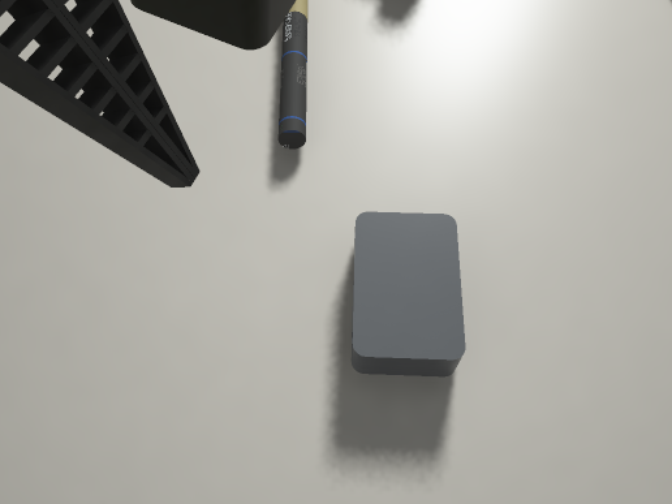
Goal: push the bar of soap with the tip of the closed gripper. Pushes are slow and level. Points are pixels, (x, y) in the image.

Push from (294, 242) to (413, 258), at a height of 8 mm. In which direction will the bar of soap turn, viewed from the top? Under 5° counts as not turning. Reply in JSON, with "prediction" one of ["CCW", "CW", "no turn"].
{"prediction": "CW"}
